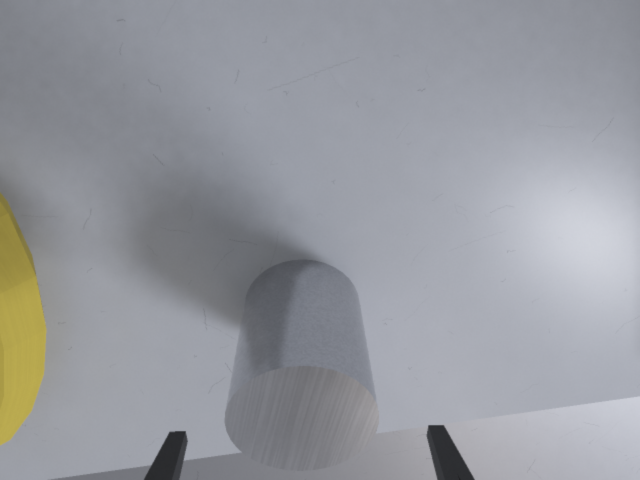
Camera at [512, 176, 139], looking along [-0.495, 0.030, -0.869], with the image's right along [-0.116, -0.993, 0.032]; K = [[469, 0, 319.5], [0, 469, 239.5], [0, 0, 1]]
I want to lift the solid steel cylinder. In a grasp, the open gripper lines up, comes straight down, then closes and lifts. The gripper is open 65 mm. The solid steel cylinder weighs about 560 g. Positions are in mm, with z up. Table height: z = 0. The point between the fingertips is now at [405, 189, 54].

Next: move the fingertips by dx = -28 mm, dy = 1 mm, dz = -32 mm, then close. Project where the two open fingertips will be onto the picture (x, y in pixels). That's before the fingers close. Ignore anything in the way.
[222, 412] and [404, 408]

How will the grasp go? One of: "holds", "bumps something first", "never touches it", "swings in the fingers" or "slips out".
never touches it
